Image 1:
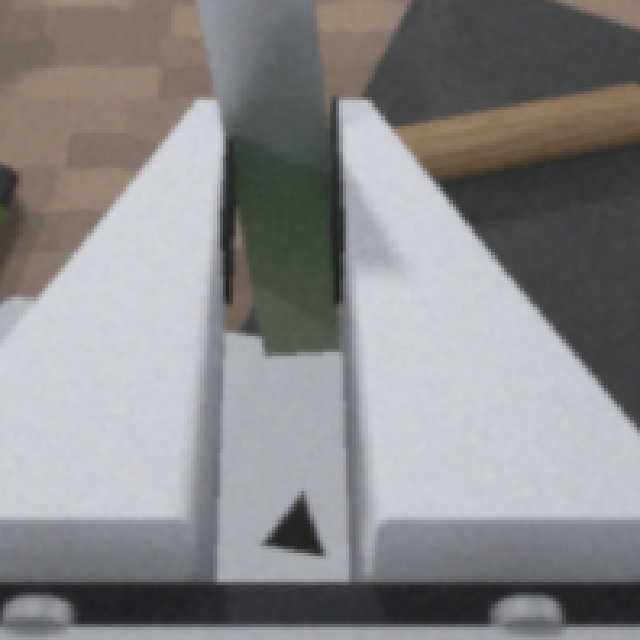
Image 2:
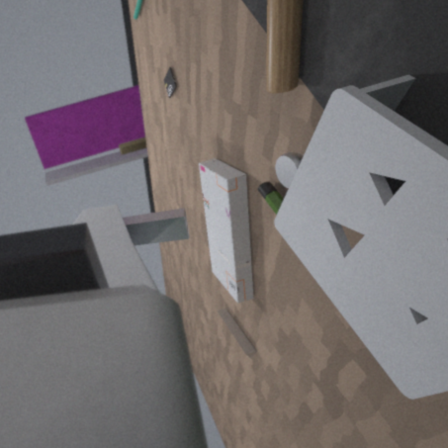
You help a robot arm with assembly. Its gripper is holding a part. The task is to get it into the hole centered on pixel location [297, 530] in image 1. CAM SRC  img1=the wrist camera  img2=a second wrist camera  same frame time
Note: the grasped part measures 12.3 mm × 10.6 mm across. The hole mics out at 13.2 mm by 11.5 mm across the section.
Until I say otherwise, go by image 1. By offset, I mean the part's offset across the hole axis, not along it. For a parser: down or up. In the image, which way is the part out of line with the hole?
up
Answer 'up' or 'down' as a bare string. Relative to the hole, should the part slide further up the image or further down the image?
down
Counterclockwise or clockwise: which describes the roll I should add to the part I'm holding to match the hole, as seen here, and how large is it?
Clockwise, 9.6°.
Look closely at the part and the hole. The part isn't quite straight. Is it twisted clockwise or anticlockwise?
anticlockwise
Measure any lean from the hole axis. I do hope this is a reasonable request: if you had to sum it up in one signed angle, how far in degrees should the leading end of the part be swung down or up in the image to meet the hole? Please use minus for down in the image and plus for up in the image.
+19.0°
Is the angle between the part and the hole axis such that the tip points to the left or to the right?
Right
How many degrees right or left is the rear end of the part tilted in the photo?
7.1° left.
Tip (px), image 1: [308, 335]
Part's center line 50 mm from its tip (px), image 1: [265, 38]
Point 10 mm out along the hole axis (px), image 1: [298, 518]
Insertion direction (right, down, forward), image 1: [-0.01, 0.58, 0.82]
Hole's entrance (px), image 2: [385, 186]
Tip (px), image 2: [186, 221]
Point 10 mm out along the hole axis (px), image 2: [359, 194]
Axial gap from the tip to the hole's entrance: 69 mm
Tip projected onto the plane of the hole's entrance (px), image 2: [358, 169]
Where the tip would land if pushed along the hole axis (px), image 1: [297, 468]
